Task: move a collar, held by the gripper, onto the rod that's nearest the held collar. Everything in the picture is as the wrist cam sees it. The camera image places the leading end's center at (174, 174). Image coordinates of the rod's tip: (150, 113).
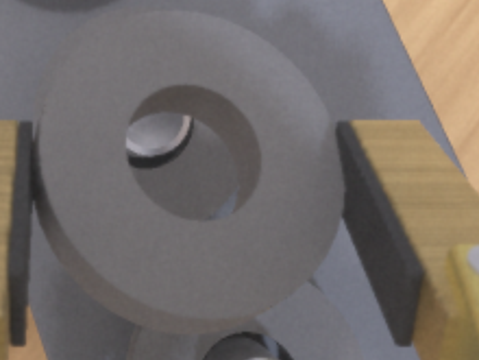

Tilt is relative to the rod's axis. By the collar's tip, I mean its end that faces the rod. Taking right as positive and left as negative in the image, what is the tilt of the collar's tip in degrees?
-9°
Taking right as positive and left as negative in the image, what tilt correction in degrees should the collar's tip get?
9°
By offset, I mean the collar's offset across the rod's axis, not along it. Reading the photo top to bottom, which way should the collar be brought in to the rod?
Toward the top
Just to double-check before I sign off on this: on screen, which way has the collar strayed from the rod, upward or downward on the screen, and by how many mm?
Downward, 9 mm
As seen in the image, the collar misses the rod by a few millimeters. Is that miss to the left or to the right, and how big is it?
To the right, 1 mm
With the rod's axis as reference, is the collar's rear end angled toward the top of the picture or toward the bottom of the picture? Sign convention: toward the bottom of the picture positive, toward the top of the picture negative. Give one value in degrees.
-18
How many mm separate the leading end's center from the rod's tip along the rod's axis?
Unclear from nearly end-on: probably 15 to 30 mm. A side view would settle it.
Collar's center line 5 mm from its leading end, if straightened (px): (179, 174)
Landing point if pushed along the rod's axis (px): (156, 174)
